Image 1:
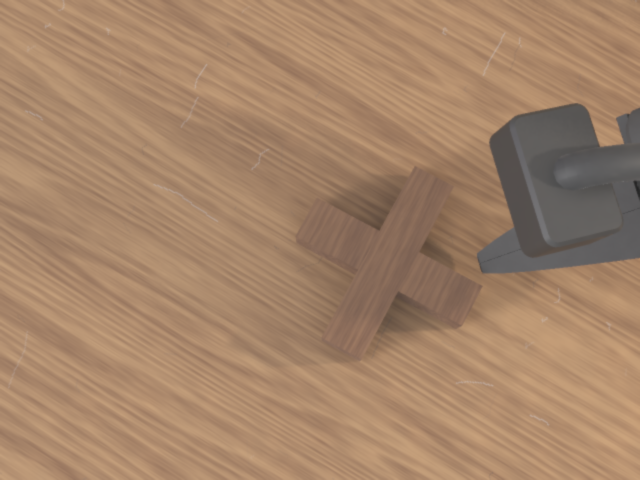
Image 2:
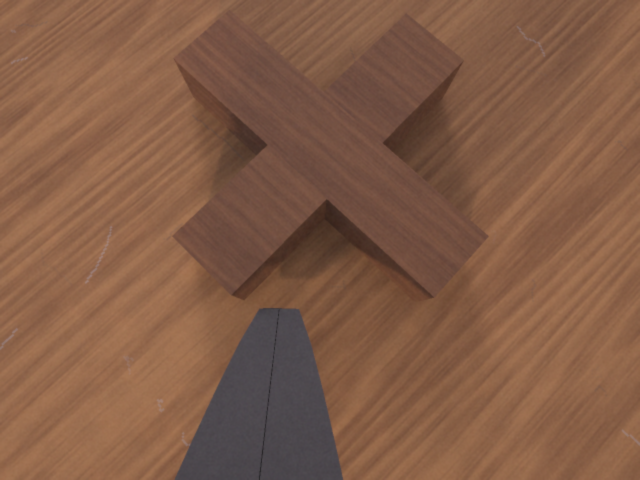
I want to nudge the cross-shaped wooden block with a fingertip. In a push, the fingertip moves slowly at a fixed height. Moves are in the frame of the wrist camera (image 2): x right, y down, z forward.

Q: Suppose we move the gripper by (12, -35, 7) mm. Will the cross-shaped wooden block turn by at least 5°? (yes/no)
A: no

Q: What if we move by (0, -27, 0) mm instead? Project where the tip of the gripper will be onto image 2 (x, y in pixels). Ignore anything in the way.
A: (280, 221)

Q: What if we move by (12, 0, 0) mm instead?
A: (323, 317)
